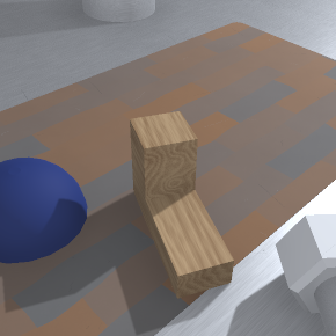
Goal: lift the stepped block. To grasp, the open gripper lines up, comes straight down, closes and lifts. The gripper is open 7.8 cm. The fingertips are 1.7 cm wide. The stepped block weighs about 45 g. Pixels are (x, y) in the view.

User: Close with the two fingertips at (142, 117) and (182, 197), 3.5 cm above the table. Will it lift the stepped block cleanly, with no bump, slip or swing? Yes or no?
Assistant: Yes
